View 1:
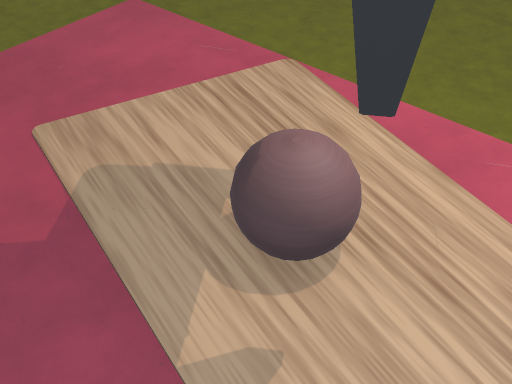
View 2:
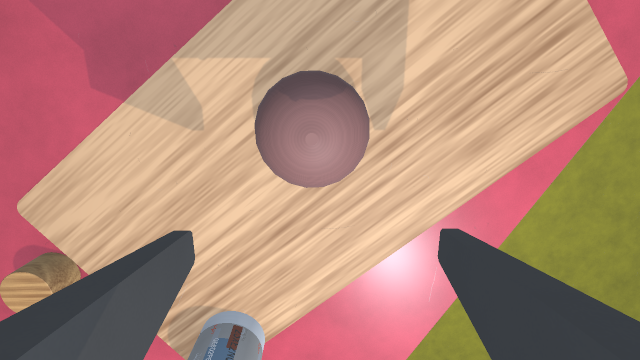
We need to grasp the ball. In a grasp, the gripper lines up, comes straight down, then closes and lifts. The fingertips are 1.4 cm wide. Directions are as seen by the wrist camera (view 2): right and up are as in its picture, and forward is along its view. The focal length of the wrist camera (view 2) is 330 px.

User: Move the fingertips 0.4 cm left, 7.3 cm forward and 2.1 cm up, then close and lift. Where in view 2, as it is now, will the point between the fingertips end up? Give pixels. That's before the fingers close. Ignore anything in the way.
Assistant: (310, 188)

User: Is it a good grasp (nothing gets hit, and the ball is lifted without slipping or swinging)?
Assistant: No

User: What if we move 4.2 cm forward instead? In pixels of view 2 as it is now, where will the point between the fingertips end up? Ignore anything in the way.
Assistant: (317, 229)

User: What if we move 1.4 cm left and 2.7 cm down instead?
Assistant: (281, 312)

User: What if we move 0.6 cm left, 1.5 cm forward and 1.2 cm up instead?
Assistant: (303, 210)
